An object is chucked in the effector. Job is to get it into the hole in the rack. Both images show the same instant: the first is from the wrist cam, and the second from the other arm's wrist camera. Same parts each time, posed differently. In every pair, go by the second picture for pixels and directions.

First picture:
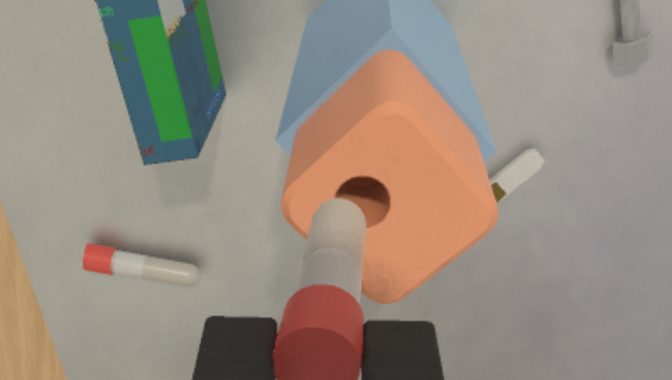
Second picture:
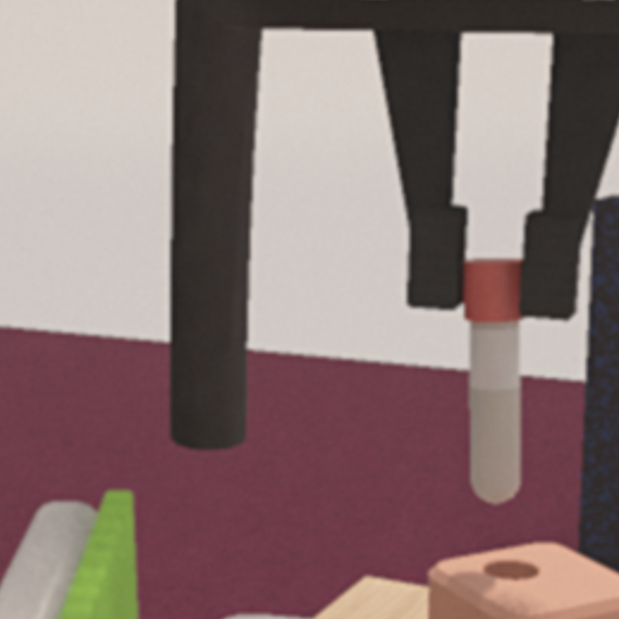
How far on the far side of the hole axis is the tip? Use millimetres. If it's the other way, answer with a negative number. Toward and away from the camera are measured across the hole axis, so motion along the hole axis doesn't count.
3.5
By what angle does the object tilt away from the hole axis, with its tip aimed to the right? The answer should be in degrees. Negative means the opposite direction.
2
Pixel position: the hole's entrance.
[511, 569]
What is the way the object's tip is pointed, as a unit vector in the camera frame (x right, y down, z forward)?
[0.03, 0.99, 0.17]

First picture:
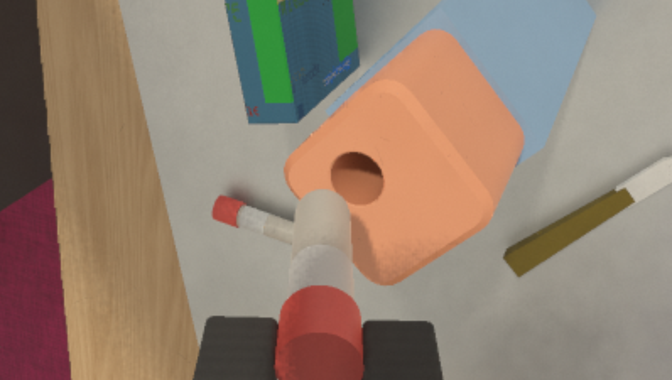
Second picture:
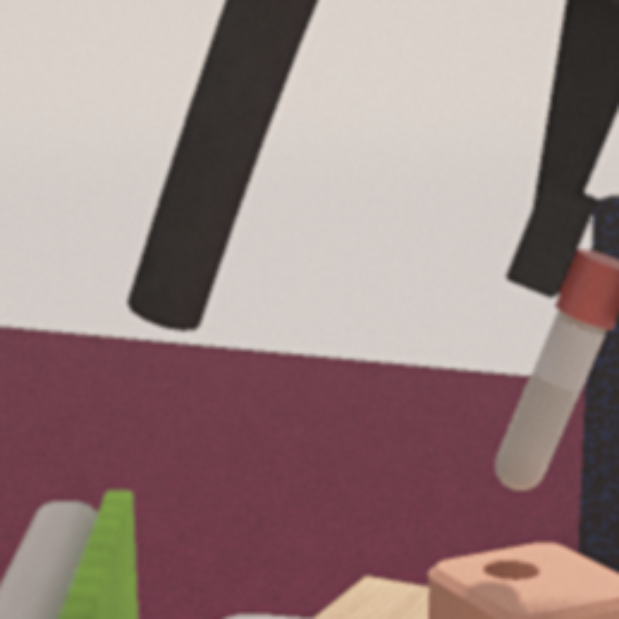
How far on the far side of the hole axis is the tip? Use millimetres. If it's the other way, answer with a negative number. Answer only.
1.9
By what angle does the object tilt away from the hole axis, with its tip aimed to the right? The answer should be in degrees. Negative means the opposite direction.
-20
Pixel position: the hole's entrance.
[511, 569]
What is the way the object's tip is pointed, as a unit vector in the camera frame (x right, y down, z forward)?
[-0.33, 0.90, 0.29]

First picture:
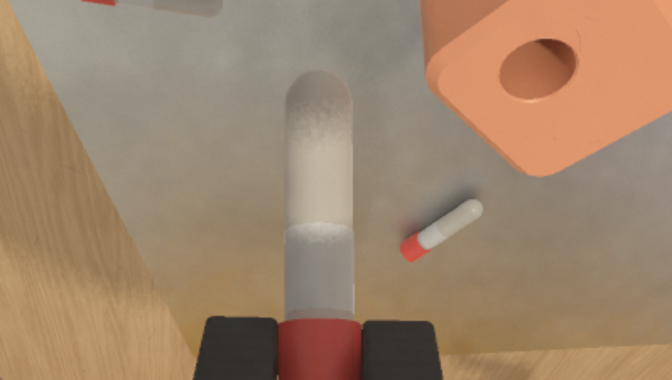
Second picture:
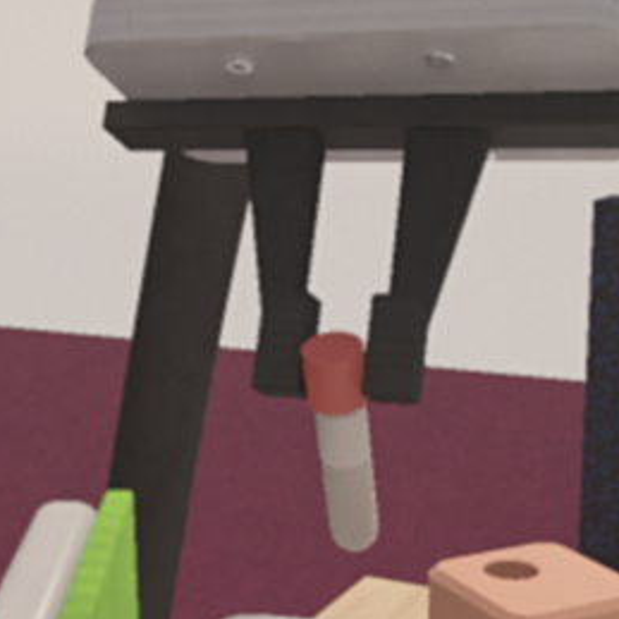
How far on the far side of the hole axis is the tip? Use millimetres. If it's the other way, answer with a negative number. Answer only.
6.9
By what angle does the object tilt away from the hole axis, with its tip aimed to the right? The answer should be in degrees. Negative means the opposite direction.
4
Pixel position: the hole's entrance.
[511, 569]
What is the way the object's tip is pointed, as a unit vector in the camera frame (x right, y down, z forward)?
[0.11, 0.83, 0.54]

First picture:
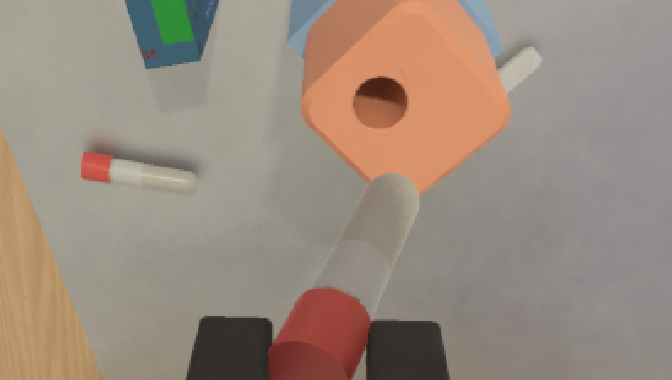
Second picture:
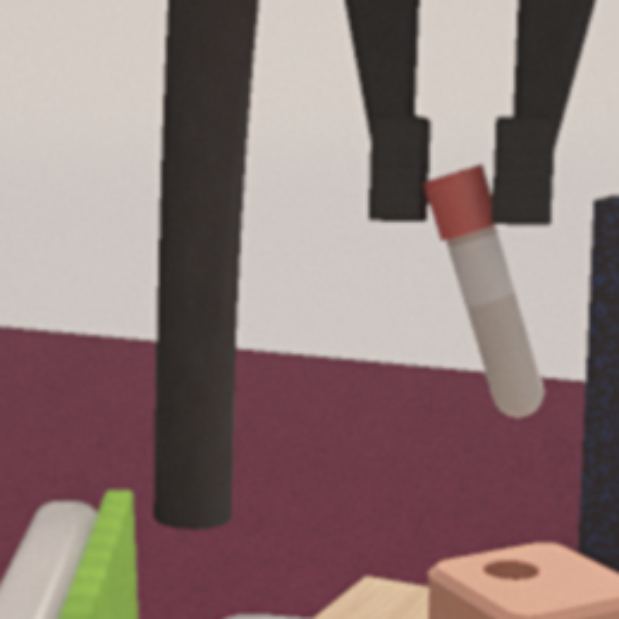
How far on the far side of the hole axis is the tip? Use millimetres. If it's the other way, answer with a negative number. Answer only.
-0.8
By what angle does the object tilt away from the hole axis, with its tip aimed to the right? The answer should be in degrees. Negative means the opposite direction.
18
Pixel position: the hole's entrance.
[511, 569]
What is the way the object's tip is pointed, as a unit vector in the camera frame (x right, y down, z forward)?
[0.30, 0.94, 0.14]

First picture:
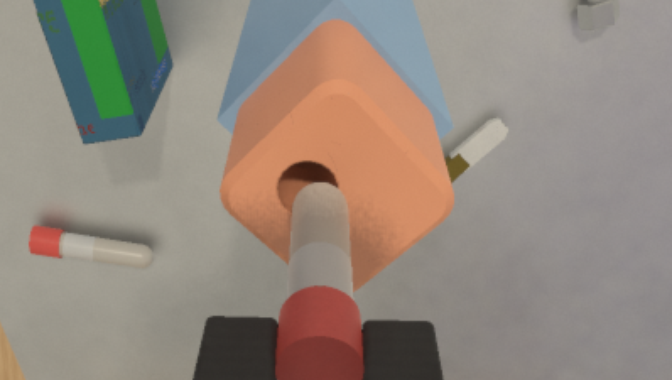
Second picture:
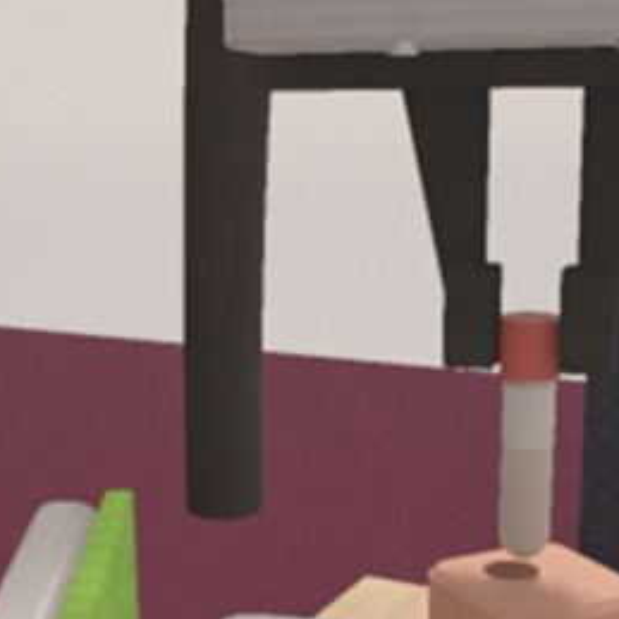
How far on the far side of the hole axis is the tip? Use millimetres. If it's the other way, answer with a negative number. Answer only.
-0.2
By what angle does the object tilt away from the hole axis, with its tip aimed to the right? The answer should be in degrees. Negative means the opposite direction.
0
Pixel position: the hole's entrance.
[511, 569]
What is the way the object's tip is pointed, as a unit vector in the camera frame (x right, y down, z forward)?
[0.00, 0.97, 0.23]
